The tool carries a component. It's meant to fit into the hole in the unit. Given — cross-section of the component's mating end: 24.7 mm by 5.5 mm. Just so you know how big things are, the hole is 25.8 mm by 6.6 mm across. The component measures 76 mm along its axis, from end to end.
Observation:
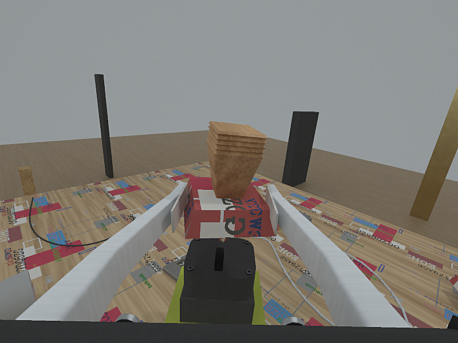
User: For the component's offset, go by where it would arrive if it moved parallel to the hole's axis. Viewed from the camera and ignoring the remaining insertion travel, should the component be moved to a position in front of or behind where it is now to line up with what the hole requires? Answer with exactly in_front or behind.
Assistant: behind

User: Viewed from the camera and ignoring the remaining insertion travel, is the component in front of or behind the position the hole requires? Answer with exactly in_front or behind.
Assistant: in_front

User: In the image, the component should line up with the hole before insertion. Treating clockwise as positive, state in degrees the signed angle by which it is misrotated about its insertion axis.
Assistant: -14°

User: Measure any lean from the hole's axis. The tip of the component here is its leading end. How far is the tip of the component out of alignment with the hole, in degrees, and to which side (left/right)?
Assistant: 3 degrees, left

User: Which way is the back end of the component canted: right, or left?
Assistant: It's canted right.

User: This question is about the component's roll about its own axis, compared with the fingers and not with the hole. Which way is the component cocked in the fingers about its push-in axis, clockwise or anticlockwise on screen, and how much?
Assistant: anticlockwise, 14°

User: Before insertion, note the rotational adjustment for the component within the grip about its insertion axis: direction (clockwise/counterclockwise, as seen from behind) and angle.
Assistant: Clockwise, 14°
